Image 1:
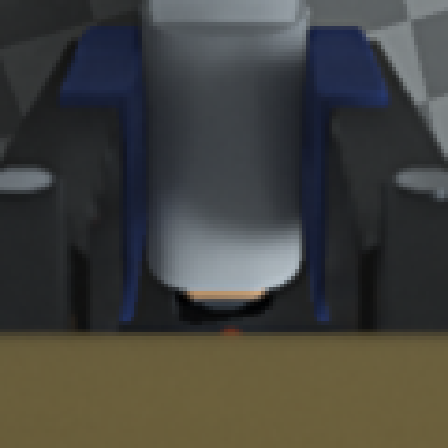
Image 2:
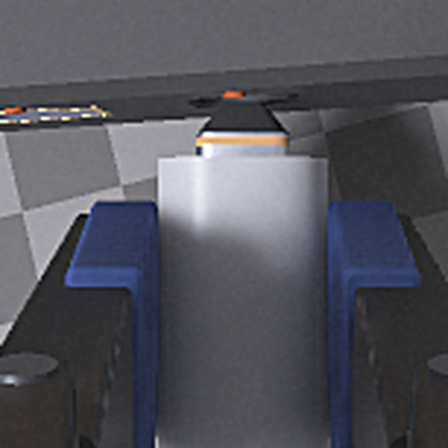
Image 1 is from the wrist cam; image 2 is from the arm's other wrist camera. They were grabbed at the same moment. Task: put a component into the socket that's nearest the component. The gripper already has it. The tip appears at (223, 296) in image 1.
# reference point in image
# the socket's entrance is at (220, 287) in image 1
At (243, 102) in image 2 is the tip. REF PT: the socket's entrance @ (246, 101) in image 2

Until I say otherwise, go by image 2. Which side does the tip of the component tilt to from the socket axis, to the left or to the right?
Right
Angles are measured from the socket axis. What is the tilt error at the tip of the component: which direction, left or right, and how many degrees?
Right, 3.3°
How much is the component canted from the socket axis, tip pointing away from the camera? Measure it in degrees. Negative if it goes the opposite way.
-0.6
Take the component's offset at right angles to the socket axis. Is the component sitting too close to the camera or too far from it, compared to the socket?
Too close
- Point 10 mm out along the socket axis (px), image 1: (215, 214)
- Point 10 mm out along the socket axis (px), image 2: (252, 202)
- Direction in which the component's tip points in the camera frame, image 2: [0.00, -1.00, 0.07]
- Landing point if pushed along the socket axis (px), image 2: (242, 99)
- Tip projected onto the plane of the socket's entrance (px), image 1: (224, 298)
